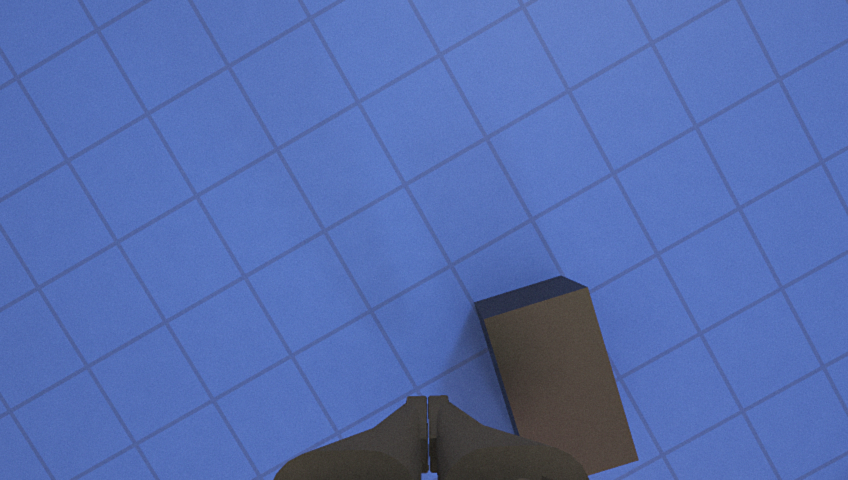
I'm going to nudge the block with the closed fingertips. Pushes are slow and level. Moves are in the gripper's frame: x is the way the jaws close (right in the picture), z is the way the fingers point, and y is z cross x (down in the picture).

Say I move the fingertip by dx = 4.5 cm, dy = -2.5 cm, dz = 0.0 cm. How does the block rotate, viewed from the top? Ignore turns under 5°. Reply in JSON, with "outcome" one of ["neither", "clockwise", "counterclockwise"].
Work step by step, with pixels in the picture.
The push goes from (427, 410) to (563, 332).
In the picture, it goes mostly right.
The center of mass is at (549, 375).
The push's line passes above the center of mass.
Pushing right, above the center of mass, turns it clockwise.
Answer: {"outcome": "clockwise"}

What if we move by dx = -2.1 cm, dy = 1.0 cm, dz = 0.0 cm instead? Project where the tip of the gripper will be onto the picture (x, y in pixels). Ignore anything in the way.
(364, 443)

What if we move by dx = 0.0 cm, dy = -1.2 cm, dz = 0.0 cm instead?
(426, 375)

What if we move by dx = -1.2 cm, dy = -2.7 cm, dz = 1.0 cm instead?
(389, 322)
